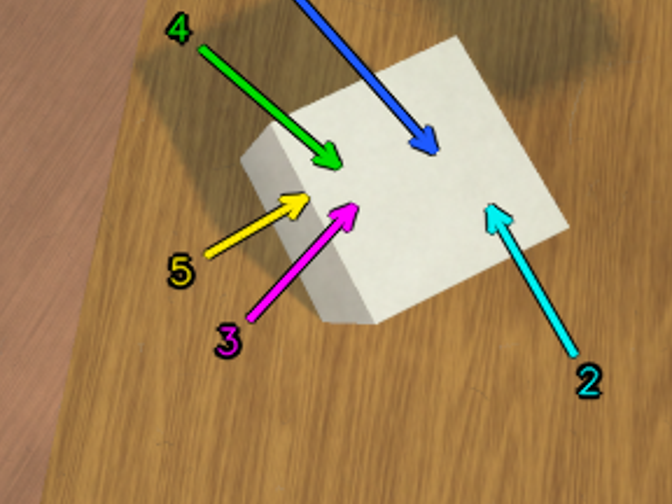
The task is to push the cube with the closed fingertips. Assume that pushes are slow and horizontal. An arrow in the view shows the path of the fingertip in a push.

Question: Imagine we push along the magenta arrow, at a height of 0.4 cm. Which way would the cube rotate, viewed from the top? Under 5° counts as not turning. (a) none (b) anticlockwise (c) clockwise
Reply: a
